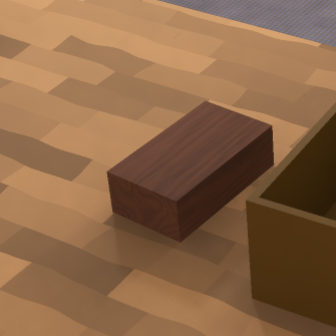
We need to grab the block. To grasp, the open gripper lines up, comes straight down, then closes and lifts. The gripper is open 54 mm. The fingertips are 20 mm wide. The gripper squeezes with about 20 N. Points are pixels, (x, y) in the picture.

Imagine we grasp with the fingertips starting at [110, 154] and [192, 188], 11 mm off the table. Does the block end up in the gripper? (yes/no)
no
